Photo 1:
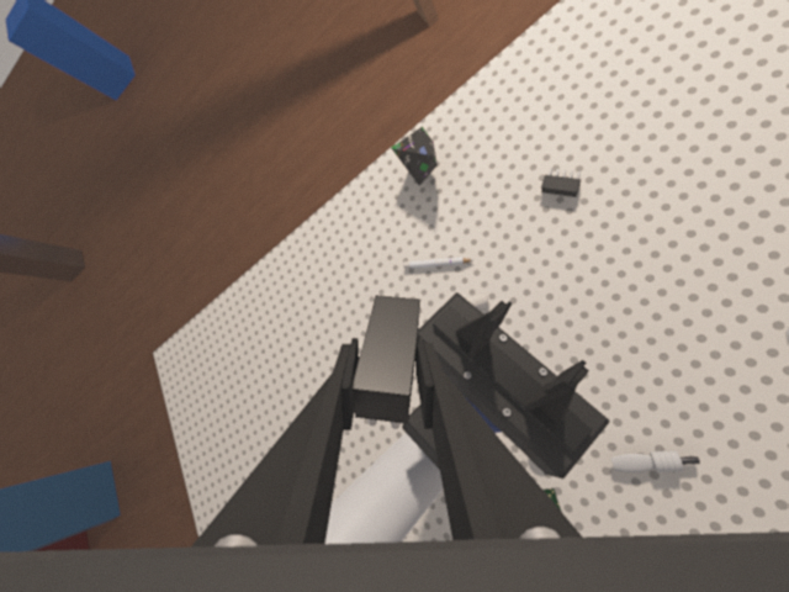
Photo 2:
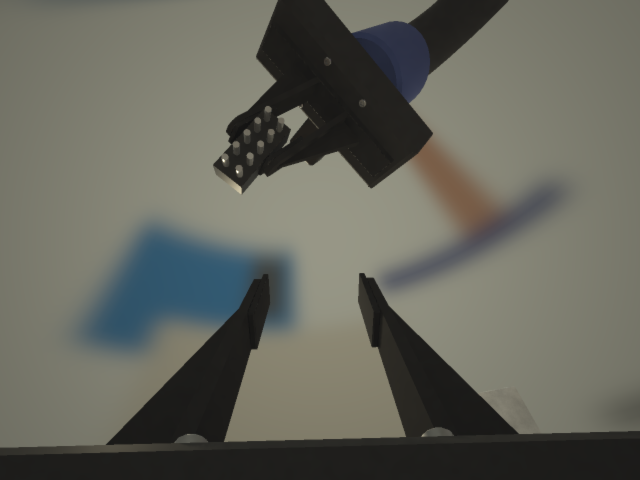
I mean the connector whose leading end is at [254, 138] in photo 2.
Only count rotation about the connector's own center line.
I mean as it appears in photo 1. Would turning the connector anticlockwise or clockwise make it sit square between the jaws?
Anticlockwise
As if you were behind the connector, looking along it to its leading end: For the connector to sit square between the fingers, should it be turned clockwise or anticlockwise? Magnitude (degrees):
9° anticlockwise
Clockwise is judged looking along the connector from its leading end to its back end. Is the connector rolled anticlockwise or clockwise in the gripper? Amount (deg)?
9° anticlockwise
